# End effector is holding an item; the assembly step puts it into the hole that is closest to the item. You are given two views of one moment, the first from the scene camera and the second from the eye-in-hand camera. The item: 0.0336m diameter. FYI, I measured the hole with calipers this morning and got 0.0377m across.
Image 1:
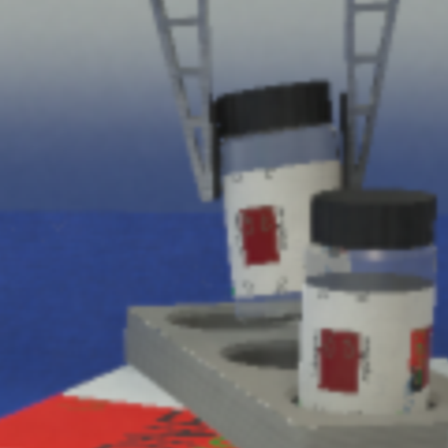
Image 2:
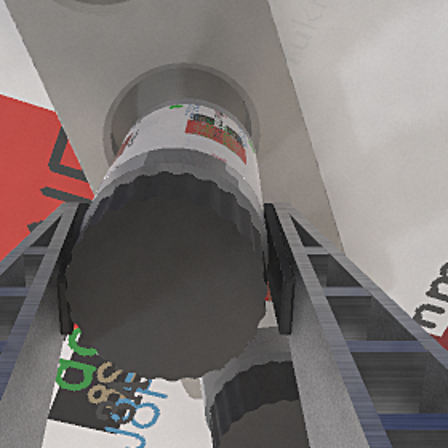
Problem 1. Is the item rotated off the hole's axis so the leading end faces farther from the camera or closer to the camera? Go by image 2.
farther
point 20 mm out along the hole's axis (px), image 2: (188,172)
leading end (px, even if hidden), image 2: (188,162)
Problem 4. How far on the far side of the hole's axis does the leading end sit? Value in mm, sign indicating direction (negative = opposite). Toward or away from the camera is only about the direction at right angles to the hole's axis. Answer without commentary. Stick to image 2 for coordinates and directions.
1.7
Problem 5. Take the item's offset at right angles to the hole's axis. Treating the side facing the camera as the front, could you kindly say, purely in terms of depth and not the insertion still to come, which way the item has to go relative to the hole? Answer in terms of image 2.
Toward the front
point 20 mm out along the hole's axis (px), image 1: (294,287)
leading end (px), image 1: (295,317)
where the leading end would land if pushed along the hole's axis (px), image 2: (185,143)
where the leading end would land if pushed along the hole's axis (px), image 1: (293,355)
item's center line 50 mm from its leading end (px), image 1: (278,145)
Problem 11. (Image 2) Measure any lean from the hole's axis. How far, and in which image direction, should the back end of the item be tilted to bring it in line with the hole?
7° to the right
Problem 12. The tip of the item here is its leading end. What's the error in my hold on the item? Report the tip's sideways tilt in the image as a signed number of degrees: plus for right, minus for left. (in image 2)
7°
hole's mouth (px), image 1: (290,354)
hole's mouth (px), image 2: (182,138)
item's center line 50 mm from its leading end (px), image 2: (173,248)
